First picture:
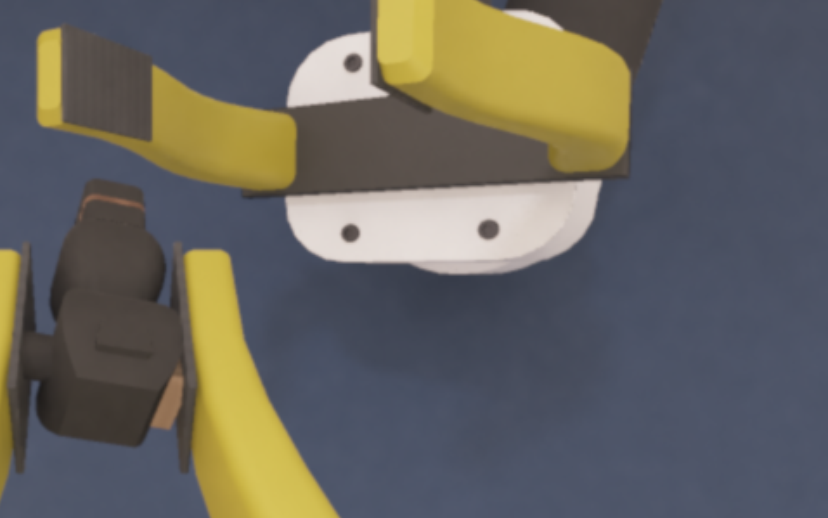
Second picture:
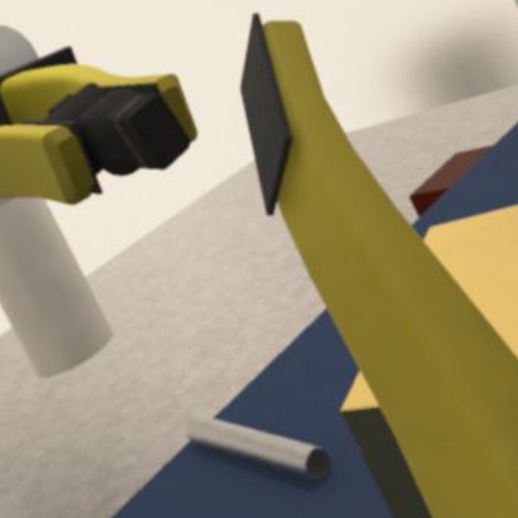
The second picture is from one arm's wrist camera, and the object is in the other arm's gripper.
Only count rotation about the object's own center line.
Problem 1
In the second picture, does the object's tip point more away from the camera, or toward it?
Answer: Toward
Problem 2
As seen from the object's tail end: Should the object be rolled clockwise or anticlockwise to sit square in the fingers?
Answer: Anticlockwise
